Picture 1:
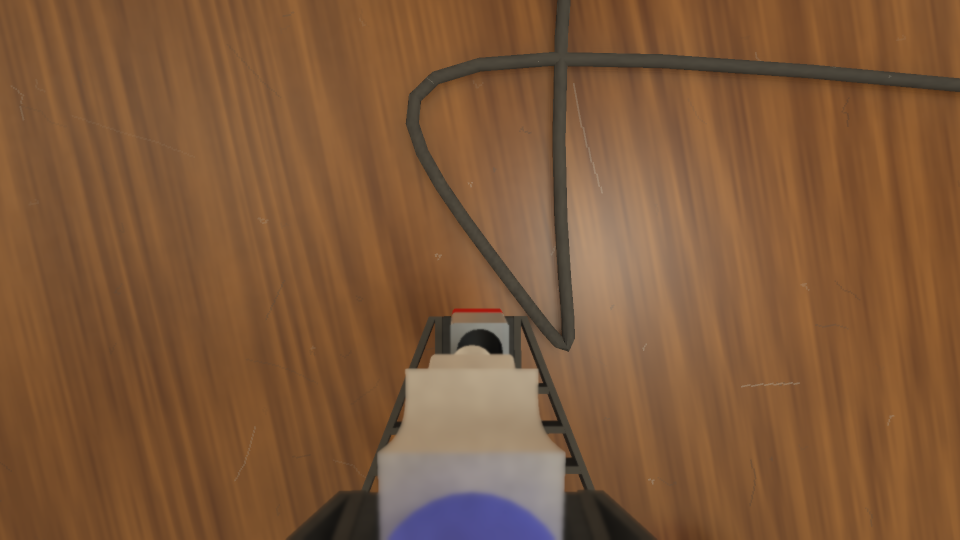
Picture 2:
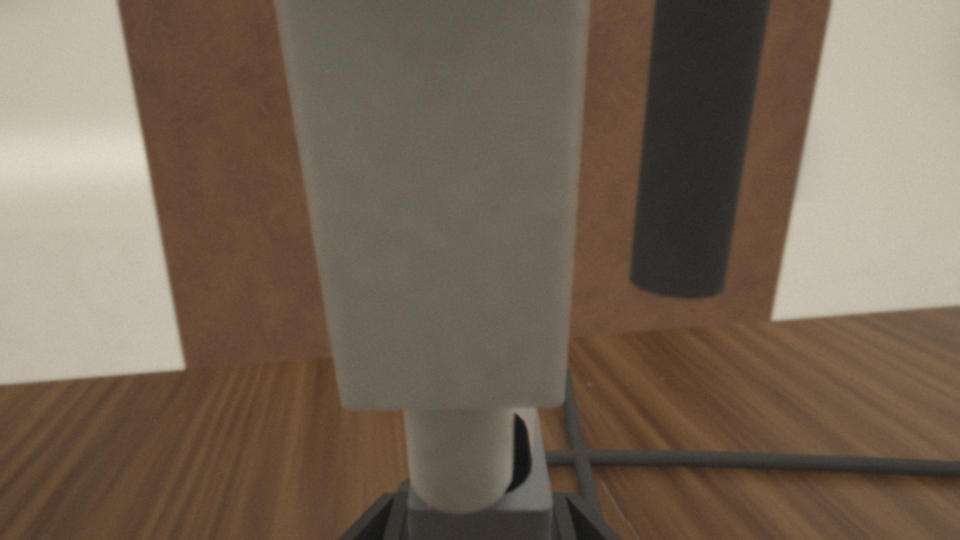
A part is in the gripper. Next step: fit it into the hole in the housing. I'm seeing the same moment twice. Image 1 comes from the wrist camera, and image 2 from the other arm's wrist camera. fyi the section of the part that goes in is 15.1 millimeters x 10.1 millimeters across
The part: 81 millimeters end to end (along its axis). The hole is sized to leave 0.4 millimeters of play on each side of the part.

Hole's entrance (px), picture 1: [479, 362]
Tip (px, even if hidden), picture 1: [472, 375]
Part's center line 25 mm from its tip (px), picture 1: [471, 425]
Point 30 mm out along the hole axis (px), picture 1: [484, 402]
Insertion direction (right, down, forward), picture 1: [-0.03, -0.07, 1.00]
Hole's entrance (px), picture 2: [479, 445]
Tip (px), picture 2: [462, 454]
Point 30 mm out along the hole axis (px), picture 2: [479, 167]
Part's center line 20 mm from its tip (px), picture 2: [455, 283]
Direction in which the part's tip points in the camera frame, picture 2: [0.02, 0.90, 0.44]
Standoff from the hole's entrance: 1 mm
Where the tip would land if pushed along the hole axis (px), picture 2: [462, 462]
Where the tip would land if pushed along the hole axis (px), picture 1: [471, 374]

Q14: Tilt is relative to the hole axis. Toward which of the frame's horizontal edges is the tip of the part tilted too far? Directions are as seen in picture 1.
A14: Toward the top edge

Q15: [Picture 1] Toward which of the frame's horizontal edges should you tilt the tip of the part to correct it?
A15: Toward the bottom edge

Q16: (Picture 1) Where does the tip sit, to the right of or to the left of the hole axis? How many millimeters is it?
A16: 2 mm left

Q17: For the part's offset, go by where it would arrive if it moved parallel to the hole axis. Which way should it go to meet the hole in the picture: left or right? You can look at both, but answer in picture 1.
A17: Right

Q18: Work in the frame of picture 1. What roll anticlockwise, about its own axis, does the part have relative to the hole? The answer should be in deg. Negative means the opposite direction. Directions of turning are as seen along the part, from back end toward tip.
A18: 0

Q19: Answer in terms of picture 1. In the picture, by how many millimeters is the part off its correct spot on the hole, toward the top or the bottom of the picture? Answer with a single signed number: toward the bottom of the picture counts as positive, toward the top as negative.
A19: +3 mm

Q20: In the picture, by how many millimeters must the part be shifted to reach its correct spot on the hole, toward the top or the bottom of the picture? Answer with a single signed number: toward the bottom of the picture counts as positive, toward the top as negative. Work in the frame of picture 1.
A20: -3 mm

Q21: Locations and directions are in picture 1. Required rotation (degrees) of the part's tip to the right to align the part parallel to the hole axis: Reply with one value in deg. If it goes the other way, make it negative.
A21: -1

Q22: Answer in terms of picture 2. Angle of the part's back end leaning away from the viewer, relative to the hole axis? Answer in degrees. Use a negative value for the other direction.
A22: -6

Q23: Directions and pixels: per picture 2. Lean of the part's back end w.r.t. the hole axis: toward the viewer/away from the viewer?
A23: Toward
